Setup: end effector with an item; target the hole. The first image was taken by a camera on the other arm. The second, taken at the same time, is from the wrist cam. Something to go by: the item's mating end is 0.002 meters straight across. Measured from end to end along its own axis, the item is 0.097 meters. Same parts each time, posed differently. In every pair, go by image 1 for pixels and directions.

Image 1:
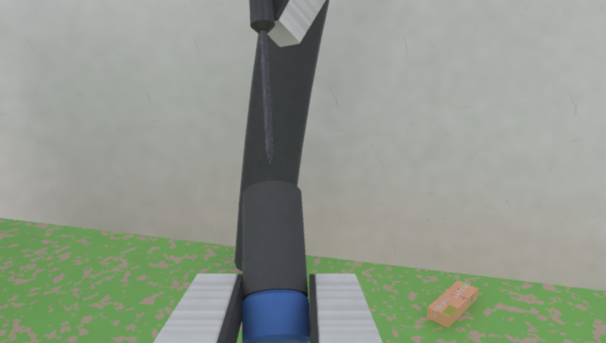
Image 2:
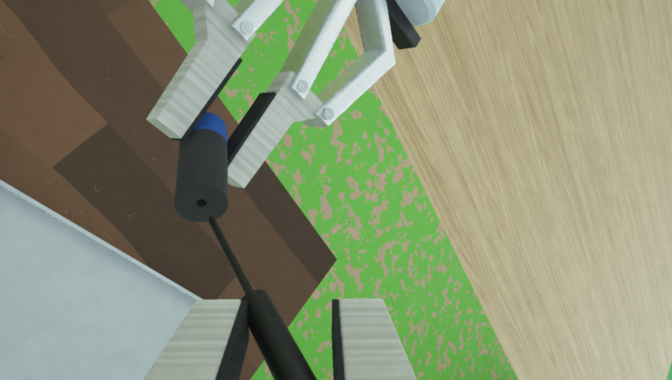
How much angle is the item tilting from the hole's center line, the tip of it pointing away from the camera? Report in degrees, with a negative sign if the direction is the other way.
+21
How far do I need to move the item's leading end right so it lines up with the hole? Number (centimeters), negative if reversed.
+0.03
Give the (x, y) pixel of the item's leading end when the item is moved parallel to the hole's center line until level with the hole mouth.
(271, 188)
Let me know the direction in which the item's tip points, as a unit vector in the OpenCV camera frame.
[0.07, 0.99, -0.15]

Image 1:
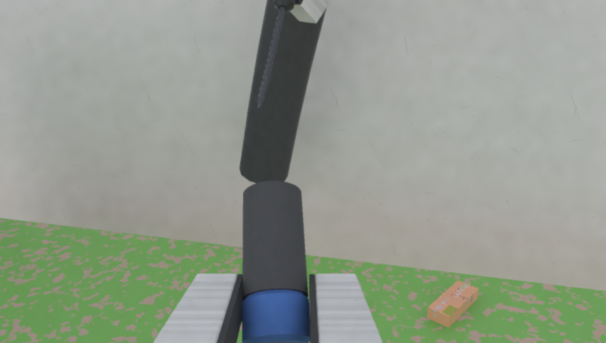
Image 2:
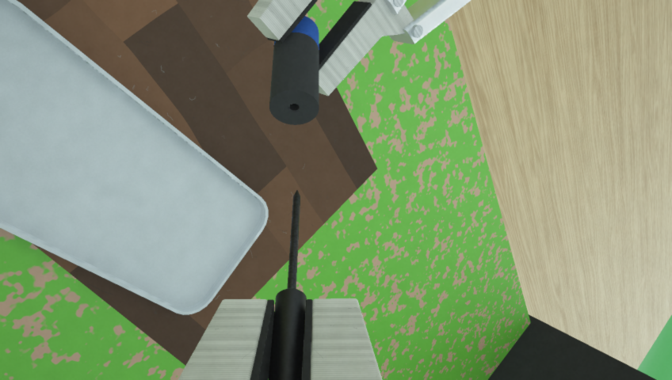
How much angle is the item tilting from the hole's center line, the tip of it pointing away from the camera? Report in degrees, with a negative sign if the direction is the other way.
+10
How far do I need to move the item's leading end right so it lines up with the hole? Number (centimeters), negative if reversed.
+0.31
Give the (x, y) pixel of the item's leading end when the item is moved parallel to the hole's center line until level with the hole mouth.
(260, 196)
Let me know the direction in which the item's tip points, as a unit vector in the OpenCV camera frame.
[-0.17, 0.92, -0.35]

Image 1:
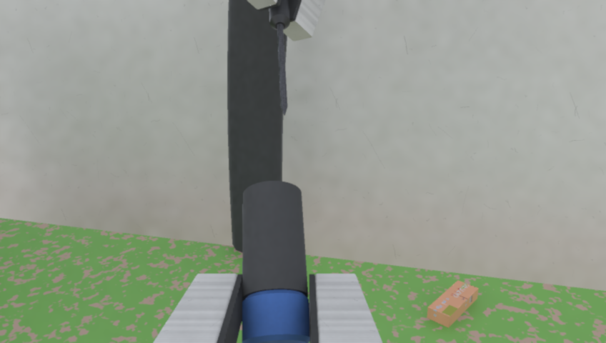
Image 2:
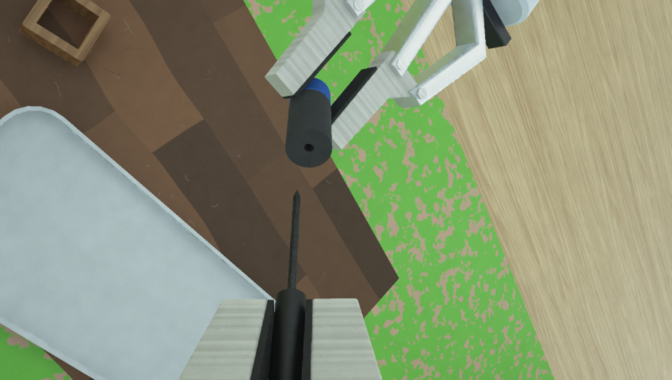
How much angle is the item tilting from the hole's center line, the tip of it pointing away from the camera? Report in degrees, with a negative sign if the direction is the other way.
0
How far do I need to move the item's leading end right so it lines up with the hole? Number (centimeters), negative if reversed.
-0.41
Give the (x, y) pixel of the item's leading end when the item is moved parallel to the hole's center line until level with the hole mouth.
(288, 194)
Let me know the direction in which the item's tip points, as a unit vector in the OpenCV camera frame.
[0.06, 0.86, -0.50]
